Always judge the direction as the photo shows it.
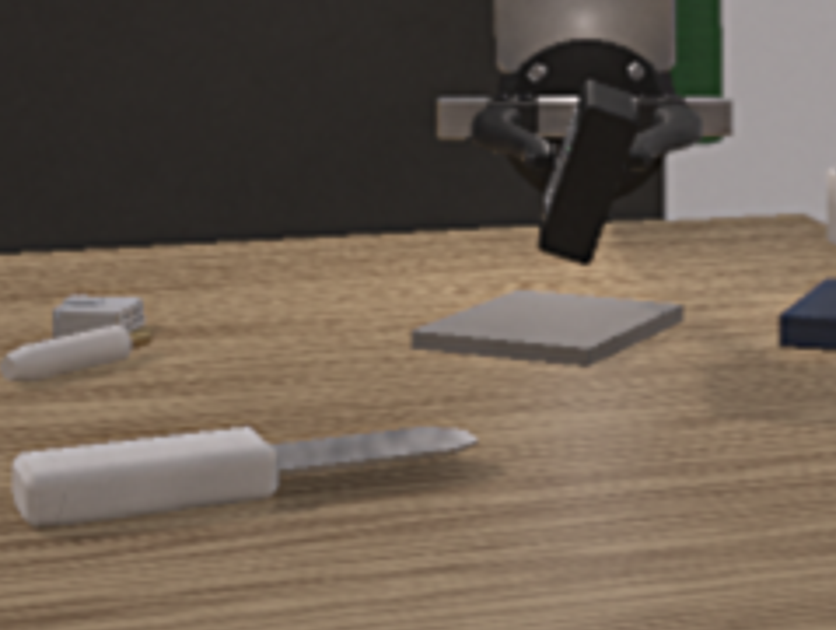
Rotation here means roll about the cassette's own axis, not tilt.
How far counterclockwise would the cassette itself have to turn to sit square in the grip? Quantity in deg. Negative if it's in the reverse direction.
19.3
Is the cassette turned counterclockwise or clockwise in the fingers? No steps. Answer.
Clockwise
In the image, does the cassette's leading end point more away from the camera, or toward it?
Toward
